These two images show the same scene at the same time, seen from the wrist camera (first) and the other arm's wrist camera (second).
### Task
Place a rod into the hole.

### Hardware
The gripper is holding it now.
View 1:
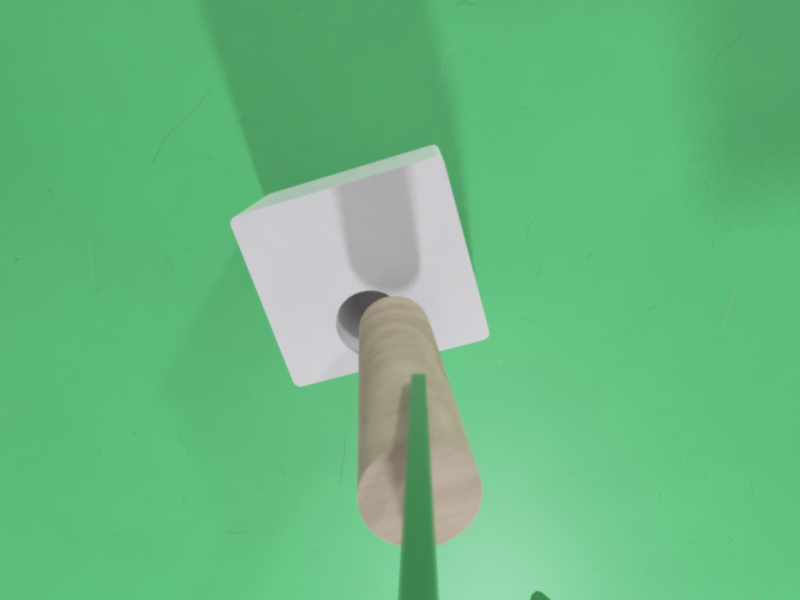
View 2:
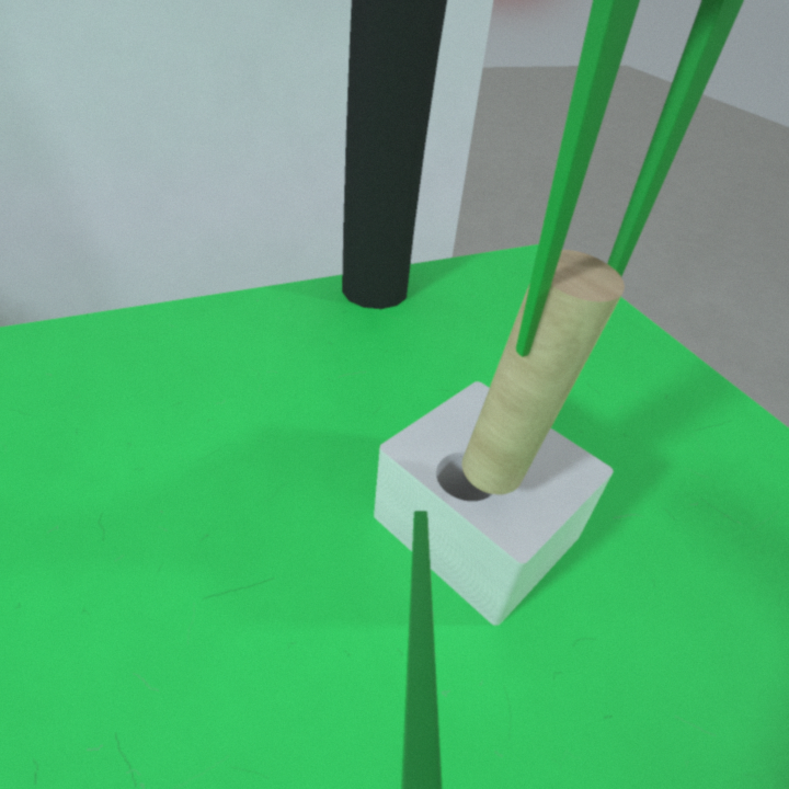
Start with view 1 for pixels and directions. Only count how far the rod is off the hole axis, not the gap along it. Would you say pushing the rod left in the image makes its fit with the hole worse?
No
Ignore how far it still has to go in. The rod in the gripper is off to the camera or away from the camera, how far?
To the camera, 5.6 mm.
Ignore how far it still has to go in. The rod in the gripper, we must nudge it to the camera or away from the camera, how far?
Away from the camera, 5.6 mm.
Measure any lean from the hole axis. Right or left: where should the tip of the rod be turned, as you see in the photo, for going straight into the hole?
right
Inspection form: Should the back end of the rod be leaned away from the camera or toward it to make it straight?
The back end should be leaned 2° away from the camera.
